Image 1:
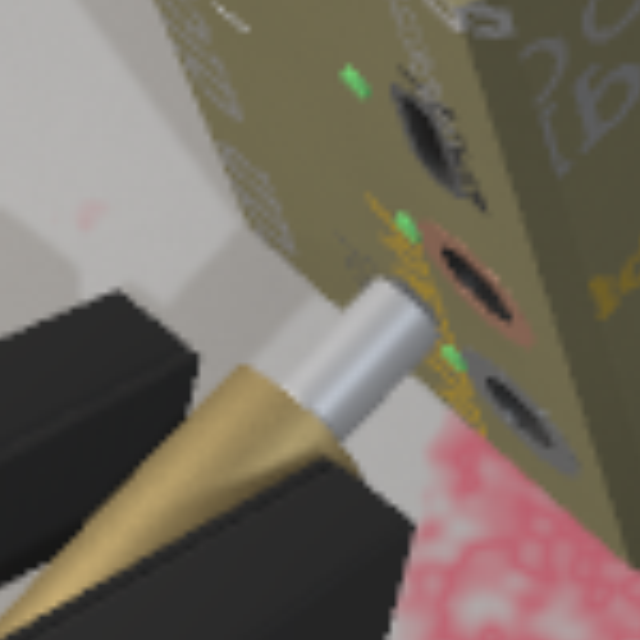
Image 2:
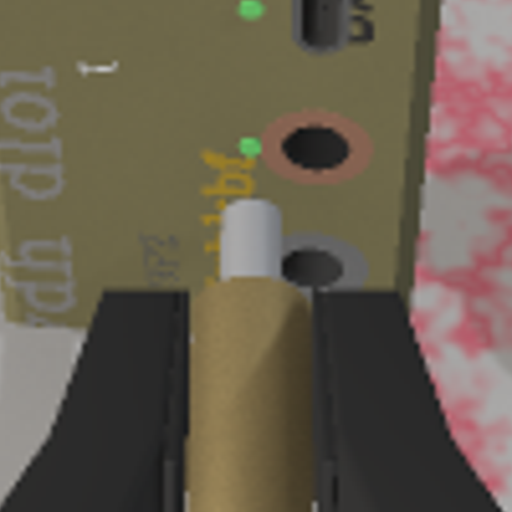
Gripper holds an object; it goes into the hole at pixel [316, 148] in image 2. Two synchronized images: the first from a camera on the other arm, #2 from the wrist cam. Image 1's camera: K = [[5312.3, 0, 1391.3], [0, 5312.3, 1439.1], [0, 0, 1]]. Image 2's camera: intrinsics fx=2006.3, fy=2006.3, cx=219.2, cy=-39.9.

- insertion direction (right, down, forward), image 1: [0.68, -0.70, 0.20]
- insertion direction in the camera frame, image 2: [0.08, -0.70, 0.71]
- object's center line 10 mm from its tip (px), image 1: (310, 413)
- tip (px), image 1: (415, 300)
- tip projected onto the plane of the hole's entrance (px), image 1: (433, 284)
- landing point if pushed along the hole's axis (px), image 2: (252, 197)
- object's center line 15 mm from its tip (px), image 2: (251, 349)

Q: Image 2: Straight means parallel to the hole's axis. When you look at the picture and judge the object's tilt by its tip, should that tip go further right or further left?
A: The tip should go further right.

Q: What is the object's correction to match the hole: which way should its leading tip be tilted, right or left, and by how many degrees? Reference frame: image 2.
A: Right, 4 degrees
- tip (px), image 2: (251, 210)
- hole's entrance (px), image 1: (476, 284)

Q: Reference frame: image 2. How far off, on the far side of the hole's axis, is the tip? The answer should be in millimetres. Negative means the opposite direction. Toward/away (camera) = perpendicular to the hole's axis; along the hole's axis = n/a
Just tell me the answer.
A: 7.6

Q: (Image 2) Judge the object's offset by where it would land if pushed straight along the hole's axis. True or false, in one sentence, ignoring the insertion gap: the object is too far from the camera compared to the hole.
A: True, it is too far from the camera.
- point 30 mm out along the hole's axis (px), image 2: (299, 438)
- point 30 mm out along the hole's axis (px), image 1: (124, 609)
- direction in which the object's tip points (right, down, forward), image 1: [0.63, -0.75, 0.19]

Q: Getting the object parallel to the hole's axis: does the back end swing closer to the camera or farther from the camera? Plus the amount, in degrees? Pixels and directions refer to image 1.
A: 0°

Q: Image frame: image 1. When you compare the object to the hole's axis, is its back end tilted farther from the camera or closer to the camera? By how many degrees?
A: 0°
